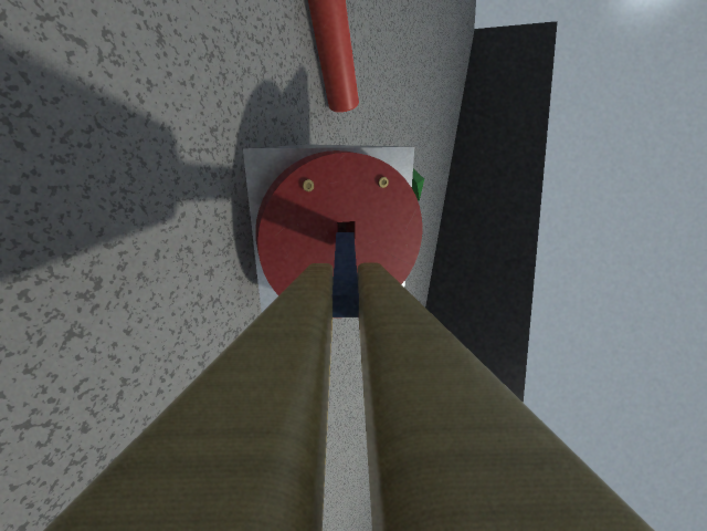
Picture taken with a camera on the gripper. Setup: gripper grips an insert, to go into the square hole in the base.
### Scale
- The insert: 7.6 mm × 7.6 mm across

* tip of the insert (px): (345, 240)
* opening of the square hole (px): (346, 230)
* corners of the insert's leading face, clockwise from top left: (336, 232), (353, 232), (353, 248), (336, 248)
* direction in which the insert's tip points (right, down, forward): [-0.03, -0.43, 0.90]
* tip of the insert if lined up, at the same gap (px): (348, 232)
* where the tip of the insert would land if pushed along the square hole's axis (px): (343, 238)
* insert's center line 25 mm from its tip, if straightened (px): (365, 260)

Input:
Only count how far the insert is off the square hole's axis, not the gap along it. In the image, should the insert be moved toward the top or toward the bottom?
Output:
Top

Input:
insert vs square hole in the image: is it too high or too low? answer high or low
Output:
low

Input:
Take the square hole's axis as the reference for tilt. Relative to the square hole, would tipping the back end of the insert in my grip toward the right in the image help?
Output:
Yes

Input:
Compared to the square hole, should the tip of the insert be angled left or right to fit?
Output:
Left.

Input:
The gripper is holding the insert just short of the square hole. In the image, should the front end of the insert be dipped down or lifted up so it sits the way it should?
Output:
down
